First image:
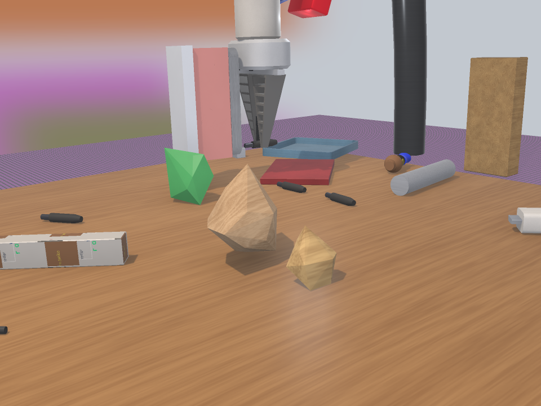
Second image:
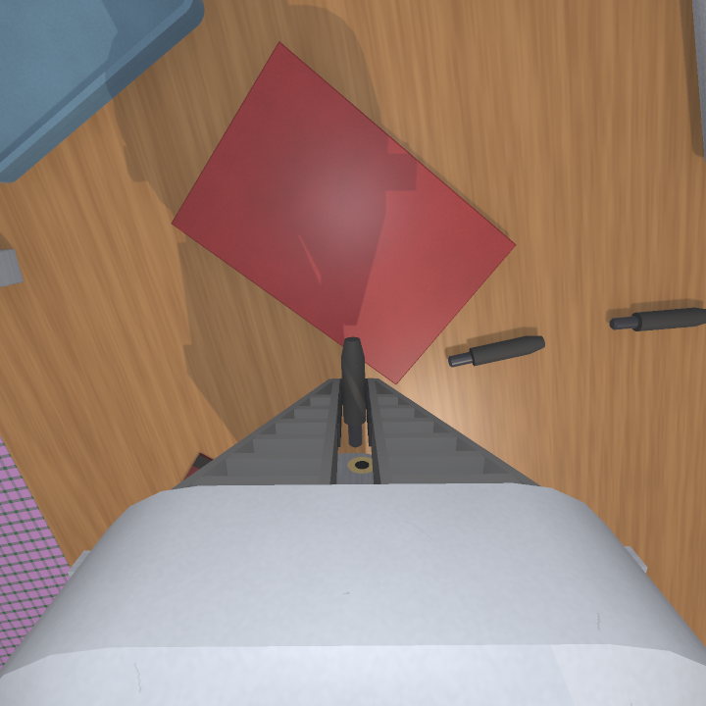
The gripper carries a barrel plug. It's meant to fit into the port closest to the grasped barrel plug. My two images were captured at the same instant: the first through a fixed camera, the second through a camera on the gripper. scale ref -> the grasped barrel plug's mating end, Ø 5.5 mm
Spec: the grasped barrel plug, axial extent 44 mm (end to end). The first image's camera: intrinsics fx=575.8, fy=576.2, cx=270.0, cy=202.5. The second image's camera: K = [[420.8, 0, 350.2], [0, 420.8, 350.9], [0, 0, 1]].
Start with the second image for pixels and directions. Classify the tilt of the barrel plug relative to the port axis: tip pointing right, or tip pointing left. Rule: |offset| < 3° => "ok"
ok

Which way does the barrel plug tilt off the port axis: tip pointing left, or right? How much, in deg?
1° right
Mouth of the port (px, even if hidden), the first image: (238, 146)
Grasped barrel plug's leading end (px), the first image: (244, 145)
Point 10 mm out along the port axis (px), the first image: (245, 145)
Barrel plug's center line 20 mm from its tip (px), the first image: (259, 144)
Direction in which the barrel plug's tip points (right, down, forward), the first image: [-0.87, 0.15, -0.47]
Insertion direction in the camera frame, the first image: [-0.87, 0.15, -0.46]
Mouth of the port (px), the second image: (362, 464)
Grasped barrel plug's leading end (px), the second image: (355, 444)
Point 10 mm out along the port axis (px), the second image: (361, 443)
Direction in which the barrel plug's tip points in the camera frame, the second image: [0.03, 0.95, 0.32]
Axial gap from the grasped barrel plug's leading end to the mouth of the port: 9.3 mm
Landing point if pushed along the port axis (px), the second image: (356, 465)
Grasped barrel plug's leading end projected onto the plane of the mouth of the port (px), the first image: (237, 146)
